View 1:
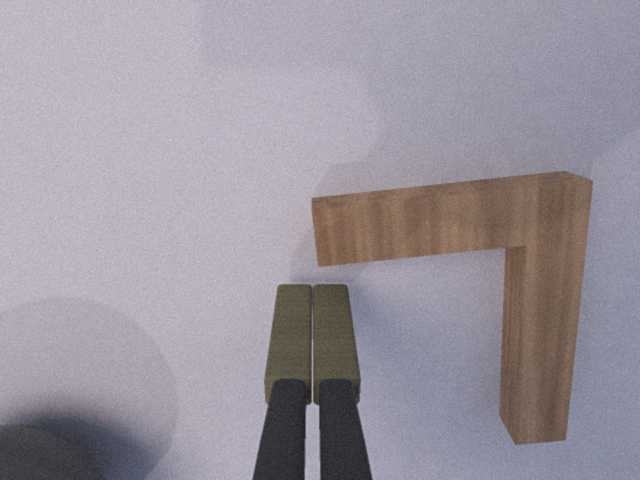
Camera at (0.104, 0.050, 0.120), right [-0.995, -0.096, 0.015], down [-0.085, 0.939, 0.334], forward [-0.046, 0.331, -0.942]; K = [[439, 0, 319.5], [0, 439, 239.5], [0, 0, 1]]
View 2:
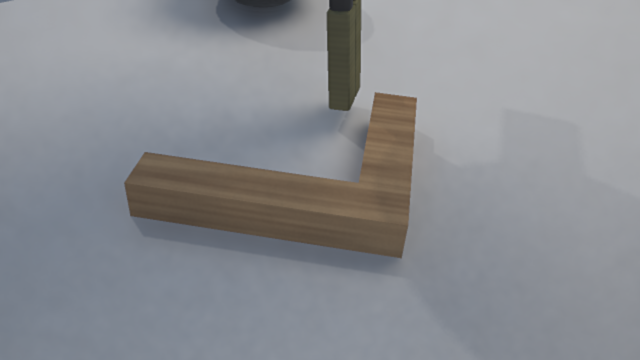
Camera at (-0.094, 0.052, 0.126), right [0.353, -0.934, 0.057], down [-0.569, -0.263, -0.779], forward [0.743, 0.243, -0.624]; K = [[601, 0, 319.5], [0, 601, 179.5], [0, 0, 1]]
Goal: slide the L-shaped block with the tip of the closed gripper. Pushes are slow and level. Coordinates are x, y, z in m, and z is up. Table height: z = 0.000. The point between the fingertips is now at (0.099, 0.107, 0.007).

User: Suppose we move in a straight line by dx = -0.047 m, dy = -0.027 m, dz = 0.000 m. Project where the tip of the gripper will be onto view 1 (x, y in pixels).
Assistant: (496, 221)

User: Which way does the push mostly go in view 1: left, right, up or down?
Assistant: right

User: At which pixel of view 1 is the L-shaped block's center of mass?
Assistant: (491, 280)

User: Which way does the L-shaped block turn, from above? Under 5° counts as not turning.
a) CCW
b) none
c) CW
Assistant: c

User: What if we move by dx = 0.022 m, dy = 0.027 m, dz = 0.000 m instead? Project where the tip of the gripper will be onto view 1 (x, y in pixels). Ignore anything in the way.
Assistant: (231, 370)
